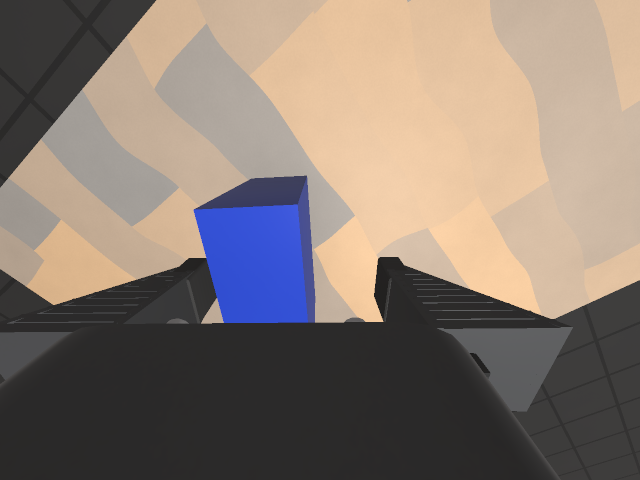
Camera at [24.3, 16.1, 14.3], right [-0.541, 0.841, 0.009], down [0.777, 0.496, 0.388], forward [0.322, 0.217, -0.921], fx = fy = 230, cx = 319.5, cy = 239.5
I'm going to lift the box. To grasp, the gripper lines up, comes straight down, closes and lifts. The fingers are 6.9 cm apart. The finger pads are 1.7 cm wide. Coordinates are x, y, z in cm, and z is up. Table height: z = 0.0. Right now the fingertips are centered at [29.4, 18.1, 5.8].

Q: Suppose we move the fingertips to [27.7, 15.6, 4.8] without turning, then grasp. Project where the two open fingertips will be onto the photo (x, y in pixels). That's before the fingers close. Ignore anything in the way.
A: [182, 209] and [347, 208]

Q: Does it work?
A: Yes.
